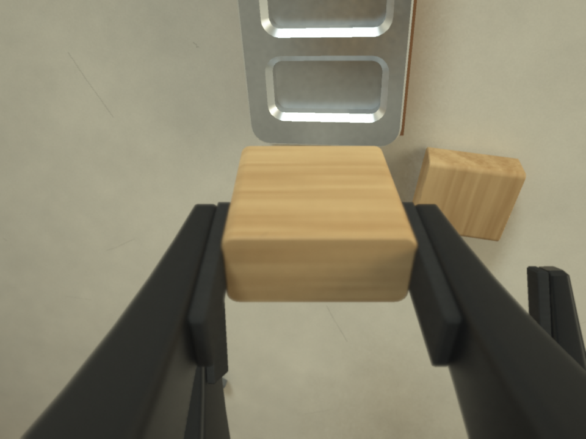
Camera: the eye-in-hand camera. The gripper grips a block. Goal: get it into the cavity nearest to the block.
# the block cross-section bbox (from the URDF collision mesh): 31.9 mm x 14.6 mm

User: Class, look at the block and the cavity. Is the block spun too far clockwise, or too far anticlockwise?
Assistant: clockwise
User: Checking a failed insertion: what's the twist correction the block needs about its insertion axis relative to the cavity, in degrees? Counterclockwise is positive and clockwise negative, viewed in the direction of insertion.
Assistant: 3°
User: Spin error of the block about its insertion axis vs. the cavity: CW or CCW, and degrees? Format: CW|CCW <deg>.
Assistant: CW 3
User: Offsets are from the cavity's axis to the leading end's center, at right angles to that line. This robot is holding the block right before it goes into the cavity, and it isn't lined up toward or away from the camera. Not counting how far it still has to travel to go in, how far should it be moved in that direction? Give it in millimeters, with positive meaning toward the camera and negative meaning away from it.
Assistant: +2.7 mm
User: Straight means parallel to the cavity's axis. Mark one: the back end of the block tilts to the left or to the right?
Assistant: right
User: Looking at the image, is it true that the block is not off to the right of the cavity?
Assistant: No
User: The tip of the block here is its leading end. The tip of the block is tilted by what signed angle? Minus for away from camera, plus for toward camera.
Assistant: -4°
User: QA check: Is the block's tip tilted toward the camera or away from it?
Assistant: The tip is tilted 4° away from the camera.
